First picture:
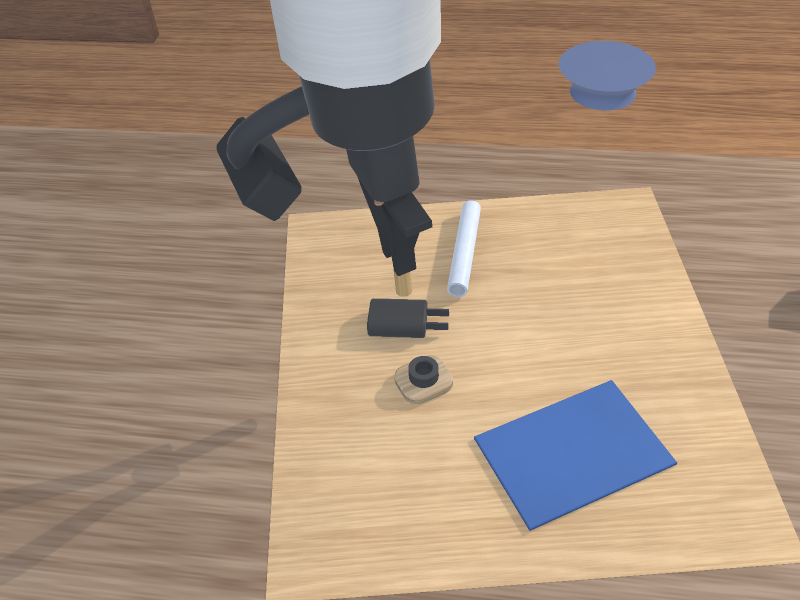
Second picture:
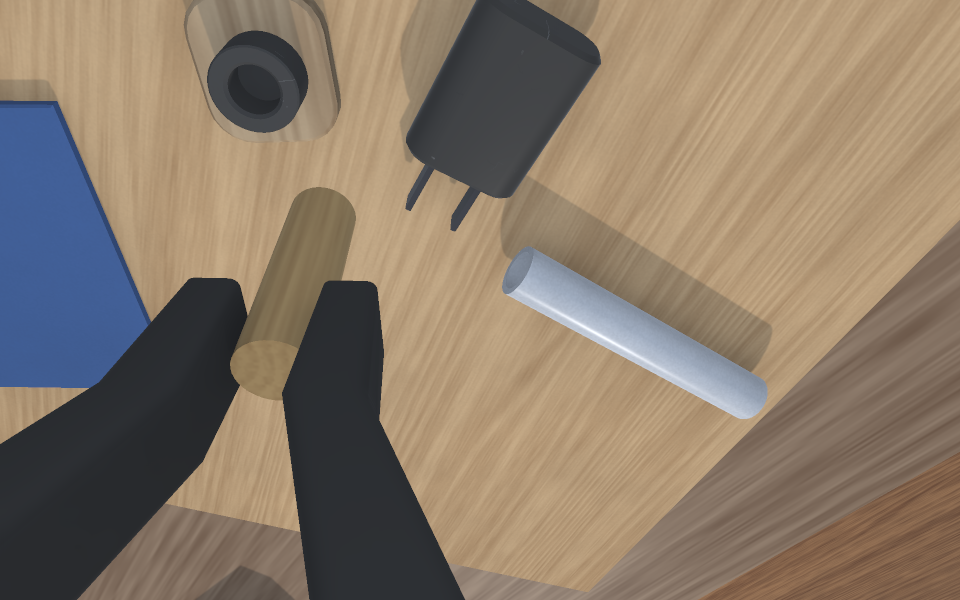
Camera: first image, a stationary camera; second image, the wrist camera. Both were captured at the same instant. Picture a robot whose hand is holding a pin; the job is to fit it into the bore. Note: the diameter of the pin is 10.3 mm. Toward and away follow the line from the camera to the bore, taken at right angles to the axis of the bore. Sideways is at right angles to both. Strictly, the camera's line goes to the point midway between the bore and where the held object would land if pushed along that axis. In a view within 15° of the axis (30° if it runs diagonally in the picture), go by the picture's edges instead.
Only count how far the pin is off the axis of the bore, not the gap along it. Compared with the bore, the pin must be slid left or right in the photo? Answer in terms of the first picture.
Right
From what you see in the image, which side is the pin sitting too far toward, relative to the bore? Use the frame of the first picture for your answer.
The left
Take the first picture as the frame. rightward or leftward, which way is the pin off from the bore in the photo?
leftward
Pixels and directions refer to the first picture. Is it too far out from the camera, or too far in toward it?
Too far out from the camera, 23.2 mm.
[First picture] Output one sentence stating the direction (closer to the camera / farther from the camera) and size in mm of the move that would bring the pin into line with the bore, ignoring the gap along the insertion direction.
Move it 23.2 mm closer to the camera.
